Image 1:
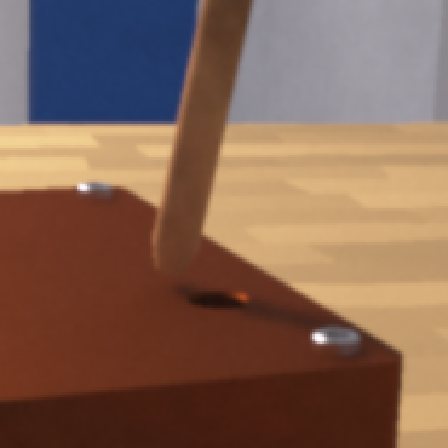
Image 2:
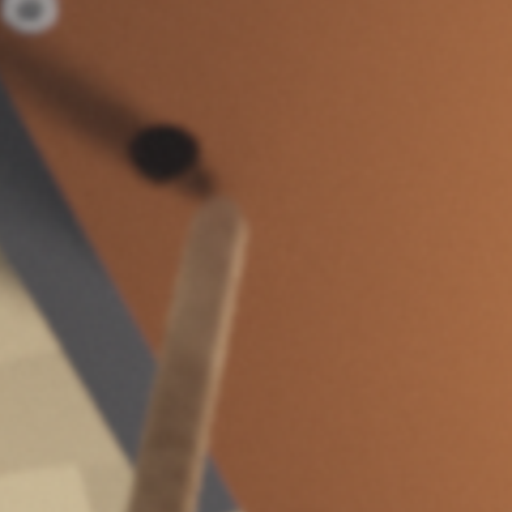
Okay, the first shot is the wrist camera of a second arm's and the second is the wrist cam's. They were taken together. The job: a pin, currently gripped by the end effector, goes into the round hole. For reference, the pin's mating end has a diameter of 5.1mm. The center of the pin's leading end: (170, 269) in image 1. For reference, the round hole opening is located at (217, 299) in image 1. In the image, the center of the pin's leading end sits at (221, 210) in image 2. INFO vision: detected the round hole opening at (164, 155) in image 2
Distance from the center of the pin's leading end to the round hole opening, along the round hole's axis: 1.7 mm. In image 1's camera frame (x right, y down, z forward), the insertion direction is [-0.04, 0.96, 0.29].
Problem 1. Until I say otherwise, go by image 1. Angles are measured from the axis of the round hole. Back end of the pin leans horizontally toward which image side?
Right

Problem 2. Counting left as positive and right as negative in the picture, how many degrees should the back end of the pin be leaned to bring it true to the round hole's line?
10°

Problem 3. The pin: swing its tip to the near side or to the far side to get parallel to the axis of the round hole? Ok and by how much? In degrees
0 deg

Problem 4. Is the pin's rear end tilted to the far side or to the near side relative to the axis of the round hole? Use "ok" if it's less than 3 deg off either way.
ok

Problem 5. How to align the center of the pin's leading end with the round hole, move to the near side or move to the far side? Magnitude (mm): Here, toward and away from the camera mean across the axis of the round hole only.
near side, 4.9 mm

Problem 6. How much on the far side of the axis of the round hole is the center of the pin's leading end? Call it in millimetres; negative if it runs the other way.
4.9
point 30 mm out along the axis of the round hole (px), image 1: (229, 10)
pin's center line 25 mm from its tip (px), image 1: (219, 41)
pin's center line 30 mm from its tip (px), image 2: (177, 423)
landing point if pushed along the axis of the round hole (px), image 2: (220, 200)
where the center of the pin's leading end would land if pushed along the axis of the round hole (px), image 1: (169, 285)

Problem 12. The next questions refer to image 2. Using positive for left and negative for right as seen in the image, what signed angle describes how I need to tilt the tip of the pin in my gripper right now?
10°

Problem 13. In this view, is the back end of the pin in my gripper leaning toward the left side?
Yes
